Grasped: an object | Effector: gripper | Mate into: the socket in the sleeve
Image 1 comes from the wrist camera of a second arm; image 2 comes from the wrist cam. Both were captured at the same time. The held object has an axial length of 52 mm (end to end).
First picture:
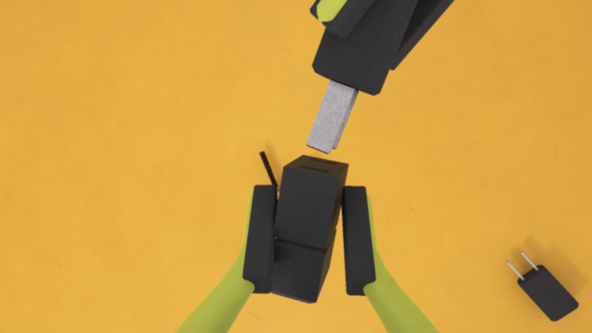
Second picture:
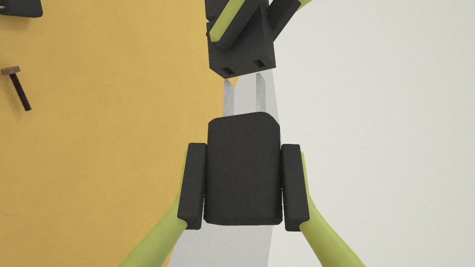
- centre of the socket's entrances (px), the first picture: [319, 165]
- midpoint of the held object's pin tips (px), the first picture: [321, 147]
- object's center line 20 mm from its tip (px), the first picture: [349, 74]
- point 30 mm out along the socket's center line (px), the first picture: [339, 49]
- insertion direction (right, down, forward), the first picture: [-0.16, 0.97, 0.20]
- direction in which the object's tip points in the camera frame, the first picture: [-0.35, 0.92, 0.21]
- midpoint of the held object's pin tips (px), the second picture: [244, 79]
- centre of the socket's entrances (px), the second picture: [243, 67]
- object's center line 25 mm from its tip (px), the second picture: [244, 142]
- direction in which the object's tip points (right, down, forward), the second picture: [0.02, -0.94, 0.34]
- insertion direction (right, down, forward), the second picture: [-0.08, -0.98, 0.18]
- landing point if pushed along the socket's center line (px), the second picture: [243, 67]
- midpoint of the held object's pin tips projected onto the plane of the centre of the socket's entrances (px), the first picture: [318, 164]
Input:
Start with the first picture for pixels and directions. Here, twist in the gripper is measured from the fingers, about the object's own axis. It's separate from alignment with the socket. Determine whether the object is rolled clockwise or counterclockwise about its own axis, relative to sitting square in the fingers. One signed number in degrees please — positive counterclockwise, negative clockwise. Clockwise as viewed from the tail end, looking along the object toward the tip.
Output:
22
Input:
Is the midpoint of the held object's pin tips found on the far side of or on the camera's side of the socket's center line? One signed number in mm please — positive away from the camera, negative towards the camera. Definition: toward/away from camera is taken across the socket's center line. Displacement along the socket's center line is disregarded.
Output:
0
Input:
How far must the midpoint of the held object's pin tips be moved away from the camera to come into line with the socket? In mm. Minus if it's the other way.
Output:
0
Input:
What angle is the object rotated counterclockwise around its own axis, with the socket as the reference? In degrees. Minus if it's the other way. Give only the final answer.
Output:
0
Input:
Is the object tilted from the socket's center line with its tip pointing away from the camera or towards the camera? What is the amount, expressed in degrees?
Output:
0°
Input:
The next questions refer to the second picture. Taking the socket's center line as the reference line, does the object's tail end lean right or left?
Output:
left
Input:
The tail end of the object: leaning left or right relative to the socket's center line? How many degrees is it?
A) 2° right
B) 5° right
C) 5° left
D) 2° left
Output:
C
